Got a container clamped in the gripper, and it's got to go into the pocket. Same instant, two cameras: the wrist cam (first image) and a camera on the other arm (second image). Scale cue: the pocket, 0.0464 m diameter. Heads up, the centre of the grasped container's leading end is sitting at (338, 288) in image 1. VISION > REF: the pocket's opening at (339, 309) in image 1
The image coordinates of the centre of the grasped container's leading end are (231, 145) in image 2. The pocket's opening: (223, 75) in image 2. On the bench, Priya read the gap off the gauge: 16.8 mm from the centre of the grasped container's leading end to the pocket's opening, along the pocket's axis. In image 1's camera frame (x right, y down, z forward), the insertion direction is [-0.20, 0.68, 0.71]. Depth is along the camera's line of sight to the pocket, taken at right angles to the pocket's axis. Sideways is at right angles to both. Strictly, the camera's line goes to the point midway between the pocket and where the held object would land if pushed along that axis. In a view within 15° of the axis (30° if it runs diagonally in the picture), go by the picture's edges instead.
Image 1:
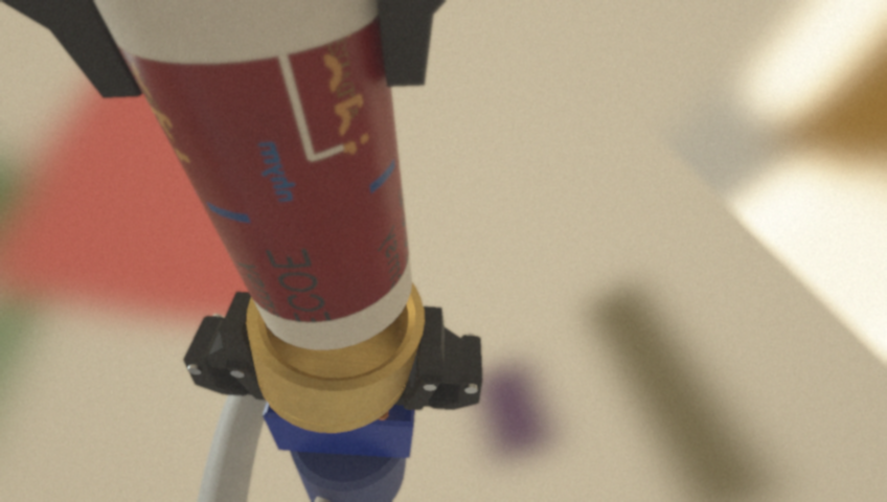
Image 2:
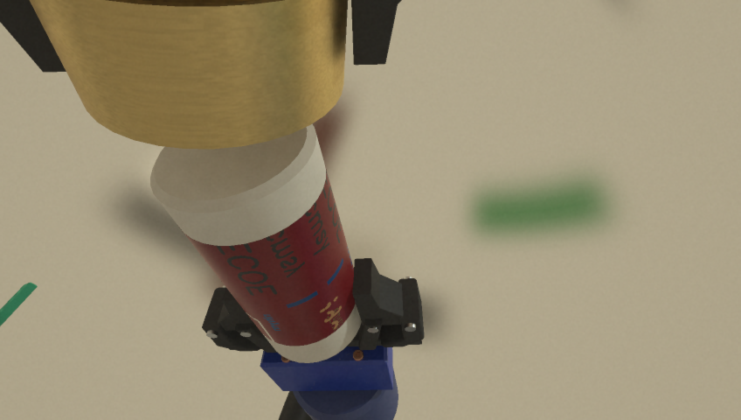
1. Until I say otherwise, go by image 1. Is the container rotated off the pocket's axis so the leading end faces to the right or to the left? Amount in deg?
right, 13°
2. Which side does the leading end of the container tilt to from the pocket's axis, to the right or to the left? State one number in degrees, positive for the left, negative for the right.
-13
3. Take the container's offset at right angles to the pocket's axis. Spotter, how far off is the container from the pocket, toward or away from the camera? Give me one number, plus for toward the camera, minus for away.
+4 mm
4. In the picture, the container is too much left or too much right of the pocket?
Too much left
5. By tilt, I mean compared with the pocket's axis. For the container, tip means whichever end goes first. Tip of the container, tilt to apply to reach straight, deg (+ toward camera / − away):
-2°
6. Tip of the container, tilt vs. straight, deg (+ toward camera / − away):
2°
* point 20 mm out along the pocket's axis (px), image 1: (342, 270)
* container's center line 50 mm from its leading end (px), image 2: (287, 257)
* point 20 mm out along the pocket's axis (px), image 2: (236, 144)
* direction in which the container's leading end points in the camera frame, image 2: [-0.13, -0.68, -0.73]
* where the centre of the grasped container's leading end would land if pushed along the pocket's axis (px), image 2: (219, 84)
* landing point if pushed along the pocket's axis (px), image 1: (336, 320)
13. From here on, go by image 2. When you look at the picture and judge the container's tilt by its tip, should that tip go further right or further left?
The tip should go further right.
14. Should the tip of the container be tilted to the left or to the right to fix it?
The tip should be tilted to the right.
